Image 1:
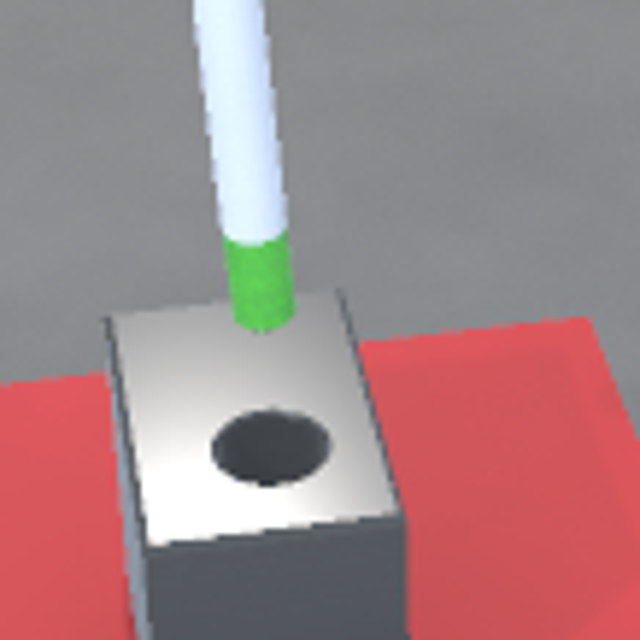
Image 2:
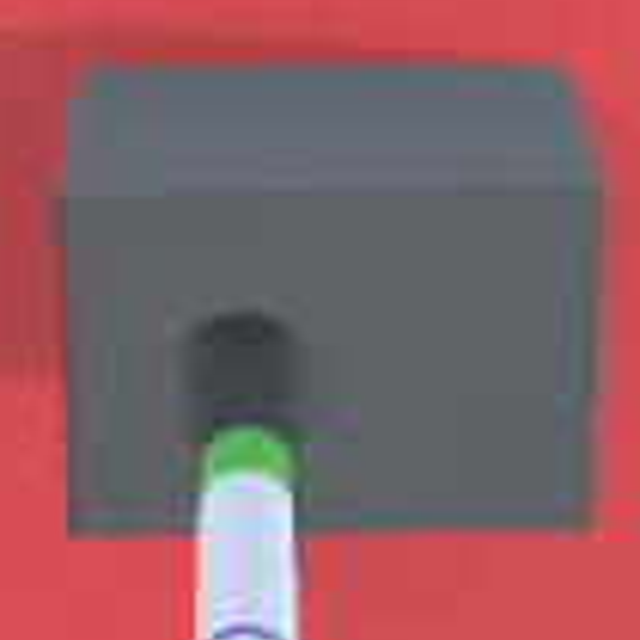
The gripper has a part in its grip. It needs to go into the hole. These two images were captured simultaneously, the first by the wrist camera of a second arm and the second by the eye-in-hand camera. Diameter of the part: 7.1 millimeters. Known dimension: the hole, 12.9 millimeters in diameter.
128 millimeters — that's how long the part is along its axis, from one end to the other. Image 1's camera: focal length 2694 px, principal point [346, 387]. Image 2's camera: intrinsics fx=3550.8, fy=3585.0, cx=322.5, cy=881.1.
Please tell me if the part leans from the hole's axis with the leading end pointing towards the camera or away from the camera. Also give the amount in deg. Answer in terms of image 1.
0 degrees

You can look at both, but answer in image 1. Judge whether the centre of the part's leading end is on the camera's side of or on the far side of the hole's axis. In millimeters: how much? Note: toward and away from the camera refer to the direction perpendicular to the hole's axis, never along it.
0.3 mm to the far side

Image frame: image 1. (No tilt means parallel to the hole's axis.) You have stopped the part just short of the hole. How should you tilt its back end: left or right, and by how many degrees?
Right, 3°
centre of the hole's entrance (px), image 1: [271, 447]
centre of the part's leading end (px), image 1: [265, 318]
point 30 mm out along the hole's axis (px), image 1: [261, 234]
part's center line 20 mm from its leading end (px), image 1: [247, 169]
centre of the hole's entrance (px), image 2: [242, 390]
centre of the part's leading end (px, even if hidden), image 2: [245, 466]
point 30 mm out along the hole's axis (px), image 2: [241, 517]
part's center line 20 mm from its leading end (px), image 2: [245, 544]
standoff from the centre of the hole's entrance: 18.4 mm
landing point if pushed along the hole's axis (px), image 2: [245, 391]
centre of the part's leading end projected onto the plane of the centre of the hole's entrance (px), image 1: [271, 445]
